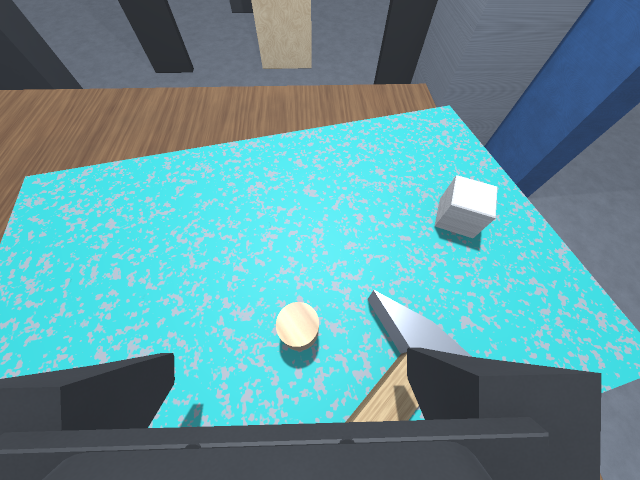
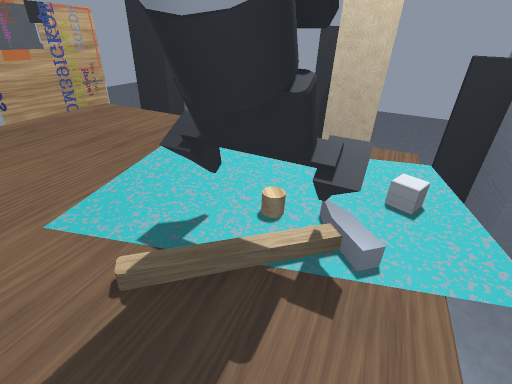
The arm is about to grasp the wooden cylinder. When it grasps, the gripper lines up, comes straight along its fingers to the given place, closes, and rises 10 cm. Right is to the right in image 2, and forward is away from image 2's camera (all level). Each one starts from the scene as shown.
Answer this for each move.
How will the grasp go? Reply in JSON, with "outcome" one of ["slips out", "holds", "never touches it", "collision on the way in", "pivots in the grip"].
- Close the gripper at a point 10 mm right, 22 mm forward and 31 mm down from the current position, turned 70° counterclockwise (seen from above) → {"outcome": "holds"}
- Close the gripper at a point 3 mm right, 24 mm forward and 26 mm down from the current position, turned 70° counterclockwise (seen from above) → {"outcome": "holds"}
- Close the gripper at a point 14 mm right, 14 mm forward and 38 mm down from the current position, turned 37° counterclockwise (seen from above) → {"outcome": "collision on the way in"}
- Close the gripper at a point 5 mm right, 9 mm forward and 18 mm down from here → {"outcome": "never touches it"}
